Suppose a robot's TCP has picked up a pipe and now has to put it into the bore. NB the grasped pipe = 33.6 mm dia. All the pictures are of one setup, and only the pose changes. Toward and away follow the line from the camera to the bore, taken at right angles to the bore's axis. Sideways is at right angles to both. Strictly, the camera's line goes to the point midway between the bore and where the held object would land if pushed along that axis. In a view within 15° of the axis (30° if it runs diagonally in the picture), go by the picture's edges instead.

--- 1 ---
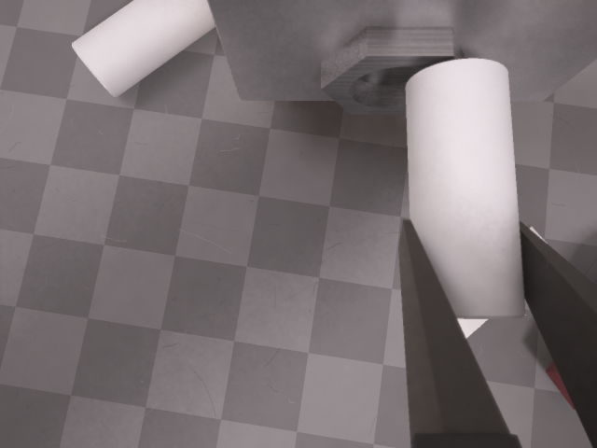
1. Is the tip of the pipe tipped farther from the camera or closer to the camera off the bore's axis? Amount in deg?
0°
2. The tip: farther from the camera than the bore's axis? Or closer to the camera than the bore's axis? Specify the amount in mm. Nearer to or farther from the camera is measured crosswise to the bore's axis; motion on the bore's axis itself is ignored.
Closer, 5.3 mm
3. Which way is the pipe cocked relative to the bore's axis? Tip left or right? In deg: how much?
0°
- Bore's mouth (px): (394, 89)
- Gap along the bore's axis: 2.9 mm

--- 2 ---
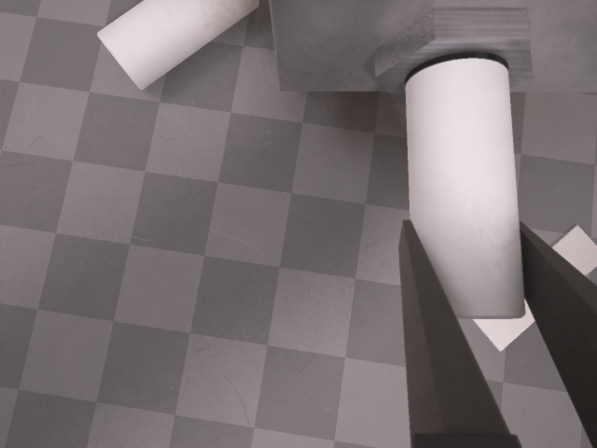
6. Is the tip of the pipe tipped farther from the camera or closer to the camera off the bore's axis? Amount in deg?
0°
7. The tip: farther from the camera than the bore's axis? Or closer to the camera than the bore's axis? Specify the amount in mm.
0.0 mm
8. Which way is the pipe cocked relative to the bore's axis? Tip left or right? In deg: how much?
0°
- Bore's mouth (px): (454, 77)
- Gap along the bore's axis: 2.2 mm

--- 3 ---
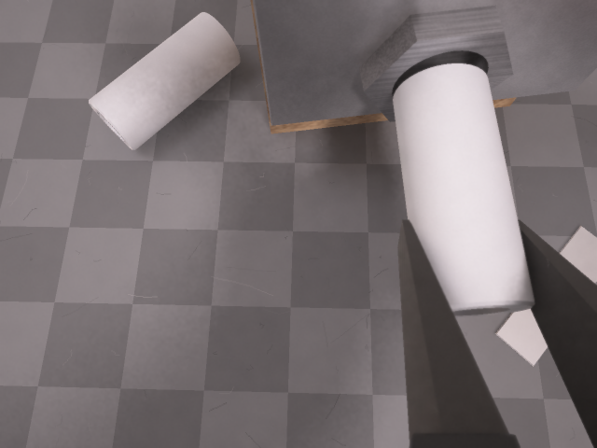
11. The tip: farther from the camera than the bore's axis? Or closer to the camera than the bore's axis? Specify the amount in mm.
Farther, 2.4 mm
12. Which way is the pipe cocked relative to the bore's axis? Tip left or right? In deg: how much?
Right, 4°
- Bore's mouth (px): (439, 83)
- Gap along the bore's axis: 2.7 mm

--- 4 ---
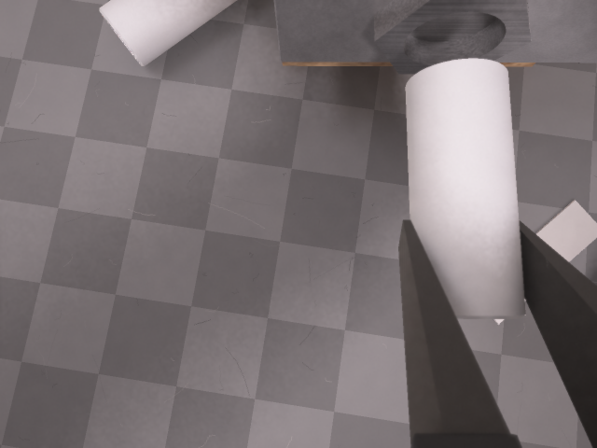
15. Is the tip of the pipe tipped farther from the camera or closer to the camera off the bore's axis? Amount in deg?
0°
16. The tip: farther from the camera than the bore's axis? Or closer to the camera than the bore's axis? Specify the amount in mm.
Closer, 0.1 mm
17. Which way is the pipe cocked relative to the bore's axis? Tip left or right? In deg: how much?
0°
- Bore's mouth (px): (452, 41)
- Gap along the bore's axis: 15.6 mm

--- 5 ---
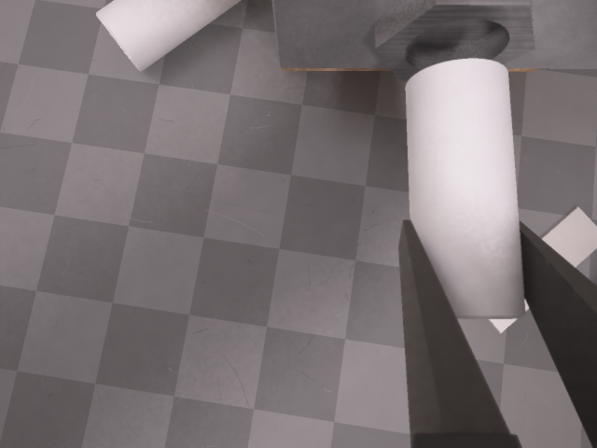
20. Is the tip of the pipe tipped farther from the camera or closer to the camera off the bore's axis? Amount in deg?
0°
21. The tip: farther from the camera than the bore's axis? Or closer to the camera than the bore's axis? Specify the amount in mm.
Farther, 2.3 mm
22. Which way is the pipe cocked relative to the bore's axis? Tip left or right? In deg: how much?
0°
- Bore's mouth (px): (455, 48)
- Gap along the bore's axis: 11.5 mm

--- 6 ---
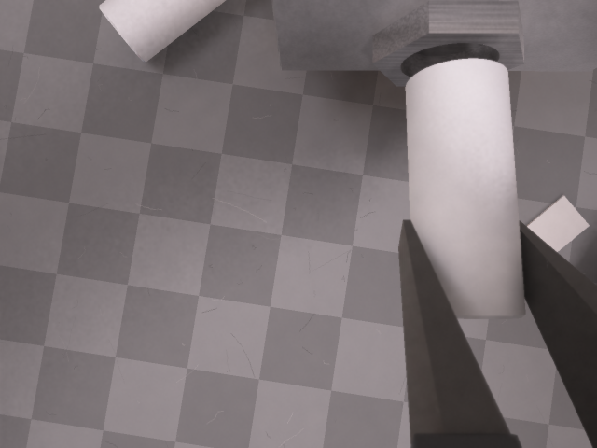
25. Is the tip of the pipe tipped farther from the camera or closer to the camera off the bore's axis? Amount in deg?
Farther, 6°
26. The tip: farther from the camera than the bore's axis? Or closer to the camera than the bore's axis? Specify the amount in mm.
Closer, 6.6 mm
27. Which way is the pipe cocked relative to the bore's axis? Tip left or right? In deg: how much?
Left, 2°
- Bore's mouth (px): (448, 63)
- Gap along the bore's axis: 9.7 mm

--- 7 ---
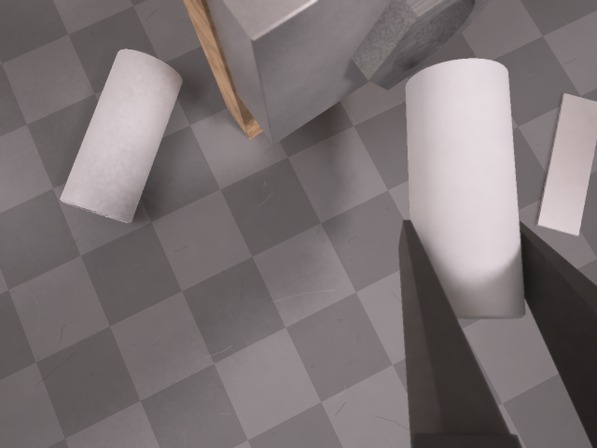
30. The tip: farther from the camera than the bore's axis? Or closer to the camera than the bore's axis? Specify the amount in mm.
0.0 mm
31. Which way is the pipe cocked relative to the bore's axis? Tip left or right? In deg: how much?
Right, 30°
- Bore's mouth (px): (432, 38)
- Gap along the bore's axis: 17.4 mm

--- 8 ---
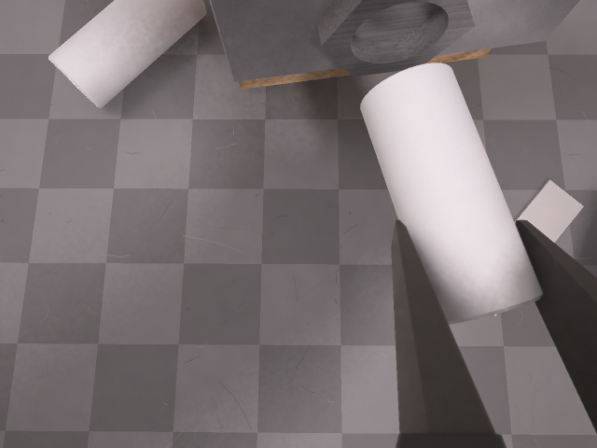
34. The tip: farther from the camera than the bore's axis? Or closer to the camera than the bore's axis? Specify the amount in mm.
Farther, 4.6 mm
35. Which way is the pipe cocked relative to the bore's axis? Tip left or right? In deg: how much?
Left, 8°
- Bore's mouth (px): (398, 35)
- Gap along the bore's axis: 19.3 mm
